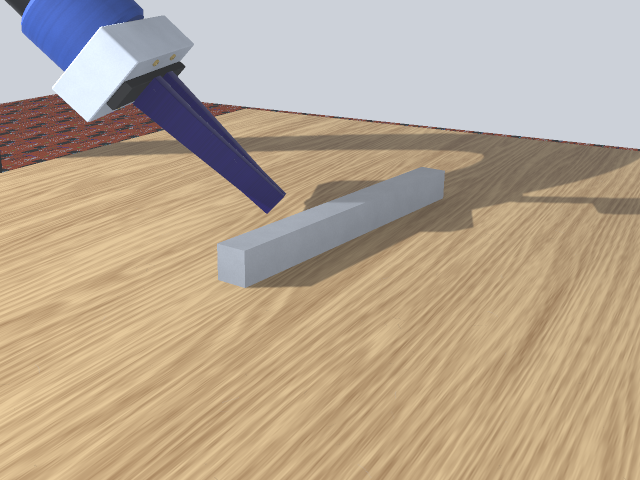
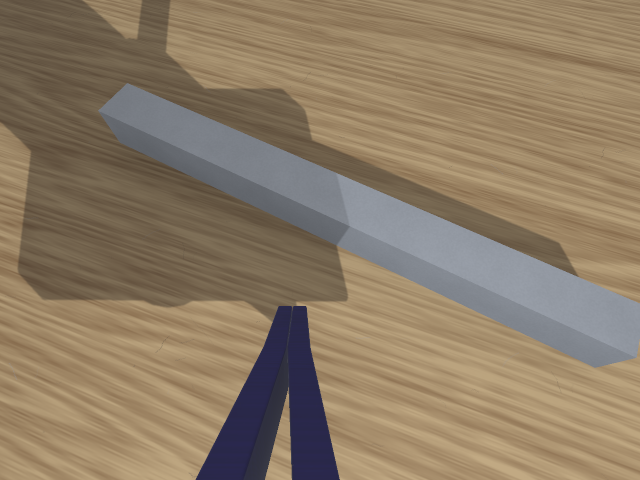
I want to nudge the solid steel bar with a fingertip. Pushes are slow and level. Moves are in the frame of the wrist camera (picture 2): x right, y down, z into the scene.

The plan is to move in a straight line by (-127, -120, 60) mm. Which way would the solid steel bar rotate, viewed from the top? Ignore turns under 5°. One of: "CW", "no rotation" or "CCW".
no rotation

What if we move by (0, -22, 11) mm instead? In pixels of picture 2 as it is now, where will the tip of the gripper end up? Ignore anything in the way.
(294, 262)
